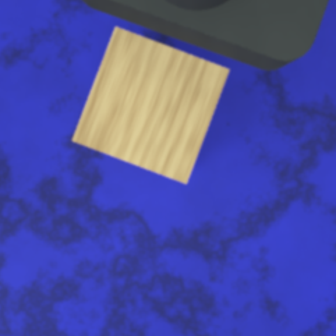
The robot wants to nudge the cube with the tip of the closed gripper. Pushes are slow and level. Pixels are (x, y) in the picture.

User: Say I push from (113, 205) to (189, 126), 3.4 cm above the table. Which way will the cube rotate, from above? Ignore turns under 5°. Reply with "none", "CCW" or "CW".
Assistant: CCW
